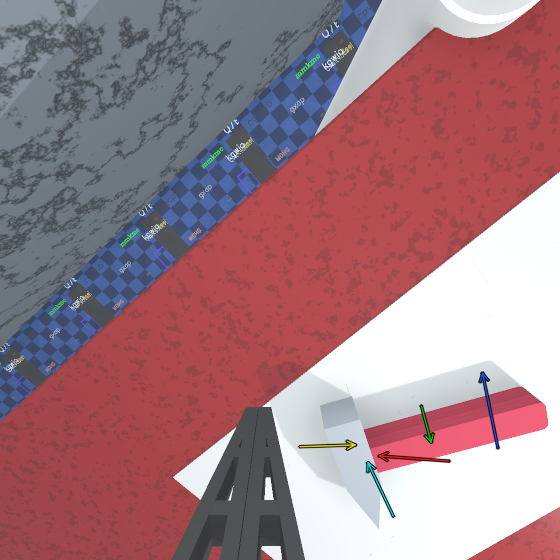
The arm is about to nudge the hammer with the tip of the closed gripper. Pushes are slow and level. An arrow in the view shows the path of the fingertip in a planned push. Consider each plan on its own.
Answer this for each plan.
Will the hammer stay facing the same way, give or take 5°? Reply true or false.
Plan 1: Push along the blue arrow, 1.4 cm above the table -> false
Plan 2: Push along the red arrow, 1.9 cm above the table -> false
